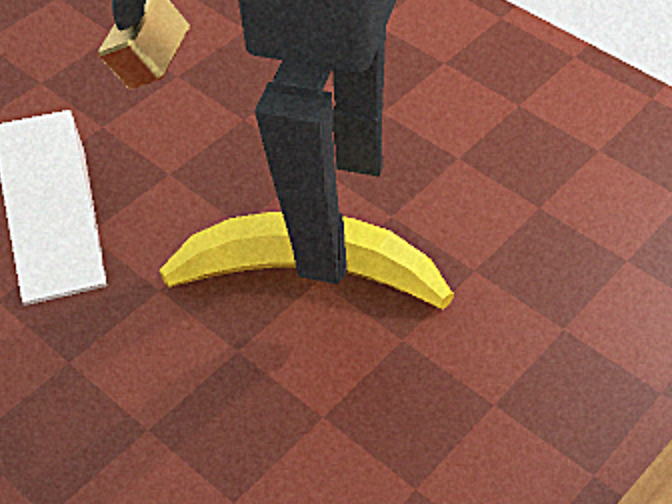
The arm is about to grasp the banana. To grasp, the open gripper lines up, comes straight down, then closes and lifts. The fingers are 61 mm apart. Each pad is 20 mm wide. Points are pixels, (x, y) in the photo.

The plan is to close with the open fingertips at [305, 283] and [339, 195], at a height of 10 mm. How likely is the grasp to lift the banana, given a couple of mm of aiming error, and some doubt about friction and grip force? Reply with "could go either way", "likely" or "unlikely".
likely
